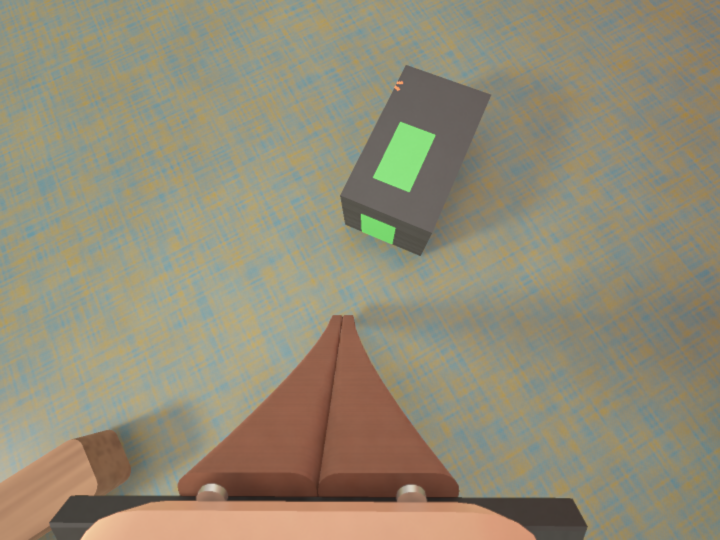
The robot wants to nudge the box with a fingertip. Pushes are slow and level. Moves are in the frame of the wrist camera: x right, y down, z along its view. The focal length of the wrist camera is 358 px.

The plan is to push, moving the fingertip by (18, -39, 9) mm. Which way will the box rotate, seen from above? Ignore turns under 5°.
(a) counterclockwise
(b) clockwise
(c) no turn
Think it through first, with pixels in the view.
The push goes from (343, 321) to (386, 225).
In the view, it goes mostly up.
The center of mass is at (413, 163). Projected to the push's height, it's at (411, 174).
The push's line passes through the center of mass.
Pushing up, through the center of mass, slides it with almost no turn.
Answer: c
